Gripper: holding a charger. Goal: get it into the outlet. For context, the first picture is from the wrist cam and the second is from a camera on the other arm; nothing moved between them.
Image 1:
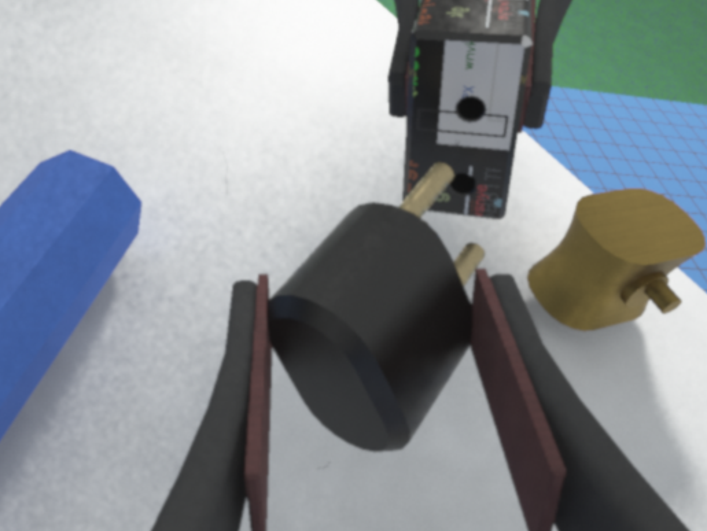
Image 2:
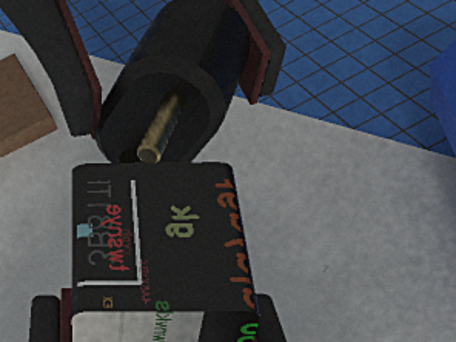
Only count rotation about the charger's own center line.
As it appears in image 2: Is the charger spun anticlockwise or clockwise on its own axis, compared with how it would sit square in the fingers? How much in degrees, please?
Clockwise, 28.4 degrees

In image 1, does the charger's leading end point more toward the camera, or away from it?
Away

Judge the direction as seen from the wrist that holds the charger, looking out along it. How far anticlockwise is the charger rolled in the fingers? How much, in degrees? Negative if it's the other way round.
28.4

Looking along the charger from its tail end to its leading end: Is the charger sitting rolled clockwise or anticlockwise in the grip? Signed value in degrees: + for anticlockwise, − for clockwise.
28.4
